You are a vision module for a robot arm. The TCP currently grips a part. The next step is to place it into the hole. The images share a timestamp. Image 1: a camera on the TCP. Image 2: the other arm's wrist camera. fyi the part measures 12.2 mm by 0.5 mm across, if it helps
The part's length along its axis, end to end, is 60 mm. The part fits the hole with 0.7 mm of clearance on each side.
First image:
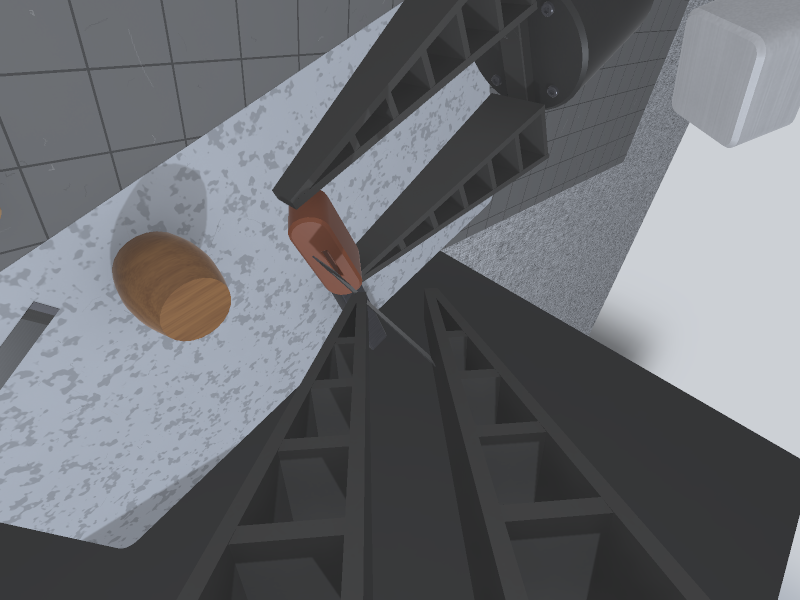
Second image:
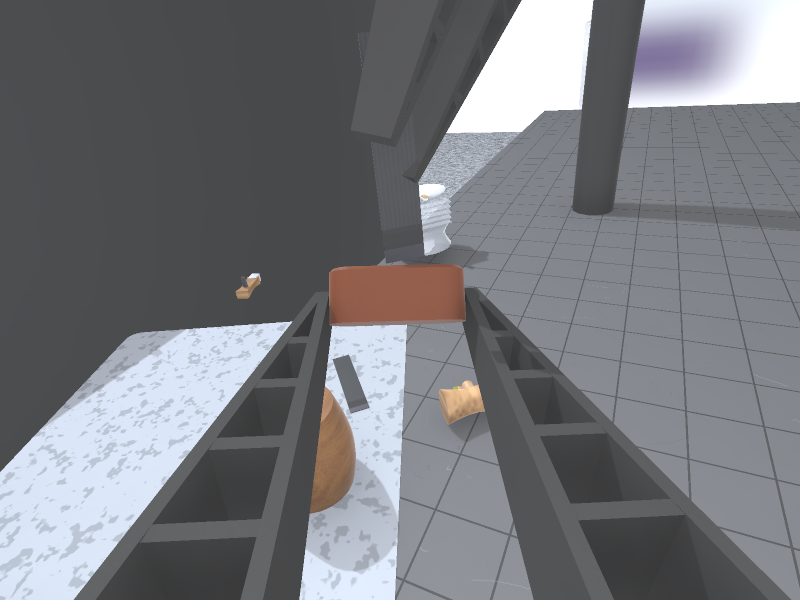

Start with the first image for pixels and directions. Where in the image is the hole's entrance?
(333, 264)
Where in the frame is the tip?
(323, 263)
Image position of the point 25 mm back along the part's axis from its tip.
(369, 304)
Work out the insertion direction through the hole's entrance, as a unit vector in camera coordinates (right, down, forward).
[-0.15, -0.77, 0.62]
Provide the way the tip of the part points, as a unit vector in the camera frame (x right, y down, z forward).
[-0.65, -0.54, 0.53]
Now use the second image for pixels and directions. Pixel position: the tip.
(405, 259)
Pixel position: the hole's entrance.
(390, 268)
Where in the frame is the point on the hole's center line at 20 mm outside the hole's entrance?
(388, 203)
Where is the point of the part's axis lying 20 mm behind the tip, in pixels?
(398, 192)
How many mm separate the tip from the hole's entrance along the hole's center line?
3 mm
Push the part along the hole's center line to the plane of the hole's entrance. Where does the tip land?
(405, 269)
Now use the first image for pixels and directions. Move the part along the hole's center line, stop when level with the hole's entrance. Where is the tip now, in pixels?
(322, 256)
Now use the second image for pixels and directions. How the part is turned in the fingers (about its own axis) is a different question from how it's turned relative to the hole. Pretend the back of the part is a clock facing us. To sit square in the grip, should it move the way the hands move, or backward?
It should move the way the hands move, 33°.
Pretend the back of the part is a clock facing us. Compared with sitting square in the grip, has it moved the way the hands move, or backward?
It has moved backward, 33°.
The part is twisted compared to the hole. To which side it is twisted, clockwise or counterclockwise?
Counterclockwise
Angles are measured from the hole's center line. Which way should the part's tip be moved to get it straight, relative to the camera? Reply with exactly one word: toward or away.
toward
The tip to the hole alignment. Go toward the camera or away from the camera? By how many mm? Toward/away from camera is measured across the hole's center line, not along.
toward, 2 mm
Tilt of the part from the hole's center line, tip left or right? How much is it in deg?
right, 4°
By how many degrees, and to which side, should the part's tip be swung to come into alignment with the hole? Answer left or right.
4 degrees, left
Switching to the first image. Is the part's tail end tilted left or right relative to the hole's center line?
right
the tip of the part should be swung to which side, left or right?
right
